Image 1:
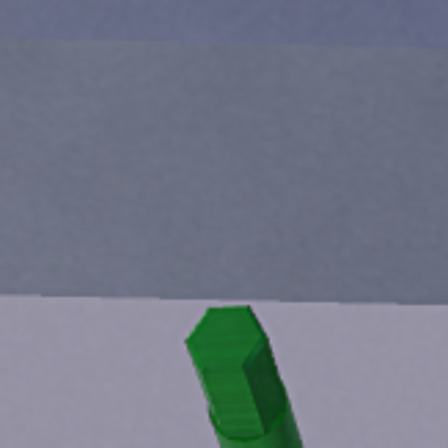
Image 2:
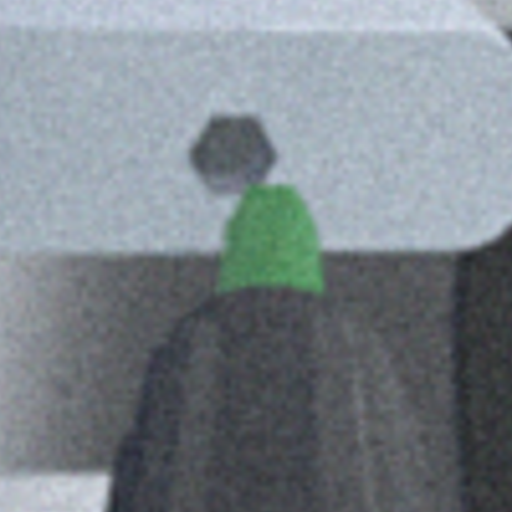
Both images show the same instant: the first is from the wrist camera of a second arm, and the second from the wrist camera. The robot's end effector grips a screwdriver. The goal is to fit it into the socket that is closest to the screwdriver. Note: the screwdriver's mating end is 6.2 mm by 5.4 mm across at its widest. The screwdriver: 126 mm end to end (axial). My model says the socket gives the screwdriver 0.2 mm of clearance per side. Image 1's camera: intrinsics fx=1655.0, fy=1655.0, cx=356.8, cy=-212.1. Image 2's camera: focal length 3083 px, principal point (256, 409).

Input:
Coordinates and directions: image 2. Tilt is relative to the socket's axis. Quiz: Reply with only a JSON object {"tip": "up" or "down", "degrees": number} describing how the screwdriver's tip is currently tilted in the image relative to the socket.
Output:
{"tip": "down", "degrees": 3}
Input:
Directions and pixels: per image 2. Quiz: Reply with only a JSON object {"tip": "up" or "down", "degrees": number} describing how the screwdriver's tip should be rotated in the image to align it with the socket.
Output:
{"tip": "up", "degrees": 3}
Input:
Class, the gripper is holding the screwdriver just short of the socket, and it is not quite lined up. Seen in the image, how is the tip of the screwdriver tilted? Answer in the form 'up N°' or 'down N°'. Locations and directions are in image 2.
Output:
down 3°
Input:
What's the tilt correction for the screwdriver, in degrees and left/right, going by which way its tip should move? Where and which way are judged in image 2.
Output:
8° left
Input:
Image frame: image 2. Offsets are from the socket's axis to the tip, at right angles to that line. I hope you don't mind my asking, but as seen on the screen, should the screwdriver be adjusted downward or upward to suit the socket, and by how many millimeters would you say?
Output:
Upward, 1.9 mm
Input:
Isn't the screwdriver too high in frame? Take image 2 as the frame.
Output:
No
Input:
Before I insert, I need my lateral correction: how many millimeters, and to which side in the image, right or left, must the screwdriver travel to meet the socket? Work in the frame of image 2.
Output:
1.1 mm, left
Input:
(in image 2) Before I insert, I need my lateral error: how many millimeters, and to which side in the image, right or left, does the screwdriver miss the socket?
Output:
1.1 mm, right
